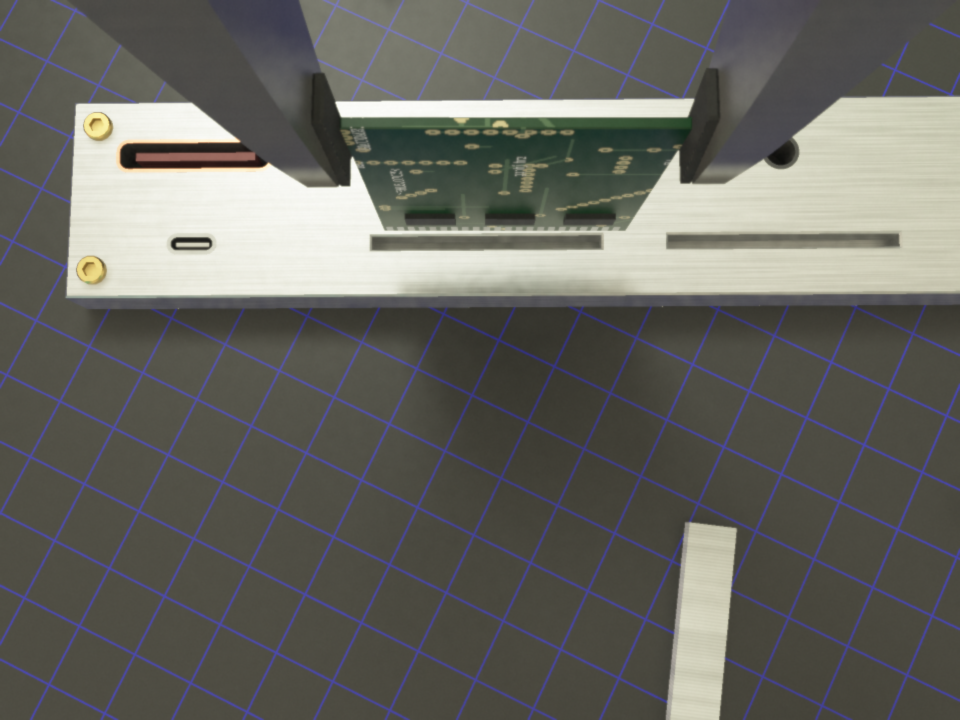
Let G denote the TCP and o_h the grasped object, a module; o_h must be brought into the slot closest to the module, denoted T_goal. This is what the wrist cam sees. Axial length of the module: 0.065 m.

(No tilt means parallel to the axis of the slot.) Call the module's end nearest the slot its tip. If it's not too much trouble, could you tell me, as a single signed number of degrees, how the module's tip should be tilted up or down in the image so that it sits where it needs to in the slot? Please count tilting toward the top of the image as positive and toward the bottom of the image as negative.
-3°

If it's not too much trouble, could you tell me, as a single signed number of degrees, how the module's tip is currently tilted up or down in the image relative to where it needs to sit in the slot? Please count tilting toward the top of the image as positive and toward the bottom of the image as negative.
+3°

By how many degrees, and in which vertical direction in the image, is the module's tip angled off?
3° up

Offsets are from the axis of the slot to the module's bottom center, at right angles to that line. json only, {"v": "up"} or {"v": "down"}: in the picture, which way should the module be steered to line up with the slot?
{"v": "up"}

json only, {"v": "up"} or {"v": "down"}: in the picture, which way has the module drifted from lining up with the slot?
{"v": "down"}

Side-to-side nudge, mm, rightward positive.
-3.6 mm
